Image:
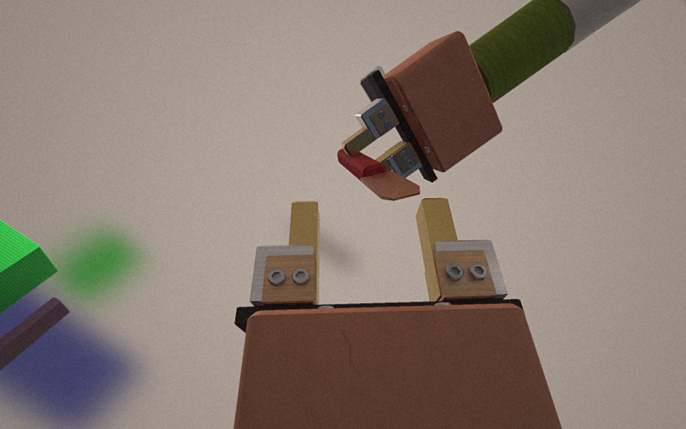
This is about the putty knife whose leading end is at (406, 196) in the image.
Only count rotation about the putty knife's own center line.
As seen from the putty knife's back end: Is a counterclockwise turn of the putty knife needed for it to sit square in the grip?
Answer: No

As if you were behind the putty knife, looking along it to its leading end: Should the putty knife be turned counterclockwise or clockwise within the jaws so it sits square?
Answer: Clockwise

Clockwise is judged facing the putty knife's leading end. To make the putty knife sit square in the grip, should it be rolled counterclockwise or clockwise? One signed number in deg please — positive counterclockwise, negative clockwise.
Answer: 23

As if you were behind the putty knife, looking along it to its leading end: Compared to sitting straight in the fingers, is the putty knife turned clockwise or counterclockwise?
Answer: Counterclockwise
